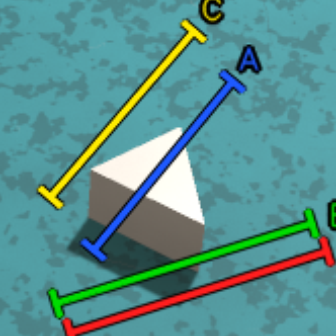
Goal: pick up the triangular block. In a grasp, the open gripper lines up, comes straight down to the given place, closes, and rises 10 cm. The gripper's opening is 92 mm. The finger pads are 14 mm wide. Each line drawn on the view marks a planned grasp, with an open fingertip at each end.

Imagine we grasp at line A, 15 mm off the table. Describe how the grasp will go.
It's held firmly, and lifts cleanly.
